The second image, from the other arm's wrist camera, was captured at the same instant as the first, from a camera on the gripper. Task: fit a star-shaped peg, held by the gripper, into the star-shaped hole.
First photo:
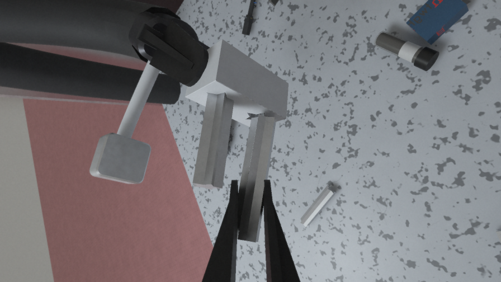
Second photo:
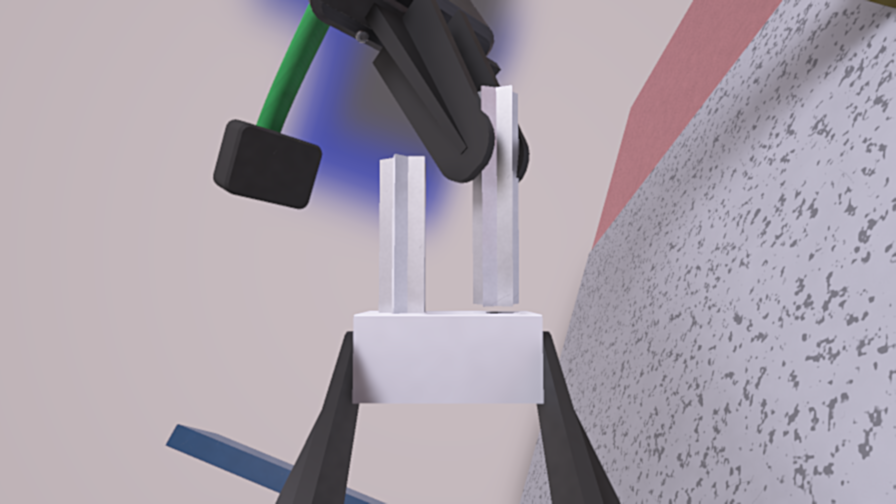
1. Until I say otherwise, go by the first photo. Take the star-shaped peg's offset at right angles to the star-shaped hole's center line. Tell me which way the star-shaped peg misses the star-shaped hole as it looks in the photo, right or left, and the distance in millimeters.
Right, 4.0 millimeters
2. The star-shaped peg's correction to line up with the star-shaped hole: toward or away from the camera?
Away
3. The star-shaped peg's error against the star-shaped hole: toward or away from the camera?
Toward
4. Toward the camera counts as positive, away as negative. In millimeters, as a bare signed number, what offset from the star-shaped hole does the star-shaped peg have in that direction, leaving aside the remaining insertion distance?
4.2
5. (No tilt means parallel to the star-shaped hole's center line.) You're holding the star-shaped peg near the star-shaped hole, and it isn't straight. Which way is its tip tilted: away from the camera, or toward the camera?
toward
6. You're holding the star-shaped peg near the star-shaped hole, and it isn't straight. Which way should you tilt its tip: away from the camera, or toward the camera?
away
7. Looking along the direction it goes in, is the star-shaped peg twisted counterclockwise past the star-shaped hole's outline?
No.
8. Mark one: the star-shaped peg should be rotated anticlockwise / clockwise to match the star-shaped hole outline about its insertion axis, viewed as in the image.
anticlockwise
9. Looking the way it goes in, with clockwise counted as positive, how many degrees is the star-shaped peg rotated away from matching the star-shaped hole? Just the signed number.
+20
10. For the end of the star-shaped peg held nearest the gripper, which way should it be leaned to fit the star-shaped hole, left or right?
right
